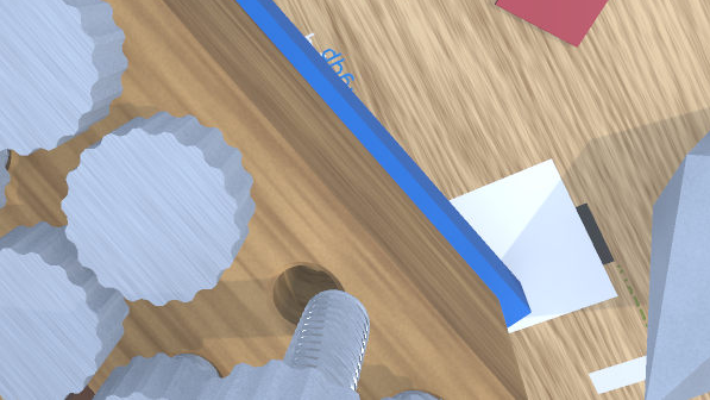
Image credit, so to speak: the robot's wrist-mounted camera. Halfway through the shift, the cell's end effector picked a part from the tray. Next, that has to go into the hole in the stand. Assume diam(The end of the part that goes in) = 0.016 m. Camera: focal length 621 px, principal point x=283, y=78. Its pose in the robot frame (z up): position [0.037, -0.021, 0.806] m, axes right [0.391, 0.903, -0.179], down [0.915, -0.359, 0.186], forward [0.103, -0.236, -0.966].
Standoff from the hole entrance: 7 mm
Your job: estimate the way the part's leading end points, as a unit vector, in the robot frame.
[0.04, 0.07, -1.00]
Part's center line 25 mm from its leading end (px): x=314, y=387
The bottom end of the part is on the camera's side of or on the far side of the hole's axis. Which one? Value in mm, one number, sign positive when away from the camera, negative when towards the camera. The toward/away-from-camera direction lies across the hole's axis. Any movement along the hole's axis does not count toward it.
-2
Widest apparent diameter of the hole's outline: 69 px
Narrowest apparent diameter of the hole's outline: 61 px
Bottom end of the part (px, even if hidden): x=337, y=319
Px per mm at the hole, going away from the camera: 3.6
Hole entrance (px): x=304, y=301
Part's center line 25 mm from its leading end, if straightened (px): x=325, y=390
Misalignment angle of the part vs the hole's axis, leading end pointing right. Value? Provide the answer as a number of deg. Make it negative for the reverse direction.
5
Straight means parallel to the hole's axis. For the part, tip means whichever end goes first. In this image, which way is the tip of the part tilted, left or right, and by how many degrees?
Right, 5 degrees
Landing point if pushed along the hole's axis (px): x=340, y=304
